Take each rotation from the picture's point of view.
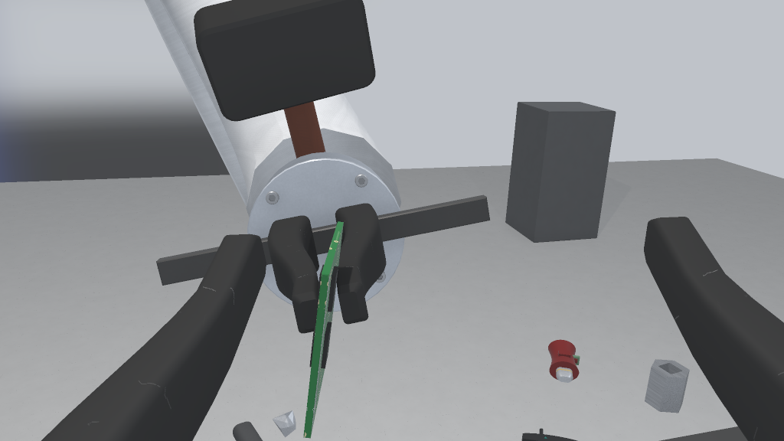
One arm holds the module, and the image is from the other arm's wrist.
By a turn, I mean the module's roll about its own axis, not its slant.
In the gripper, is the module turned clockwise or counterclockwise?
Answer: Clockwise
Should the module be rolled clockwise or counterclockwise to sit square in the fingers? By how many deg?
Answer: 17.3 degrees counterclockwise
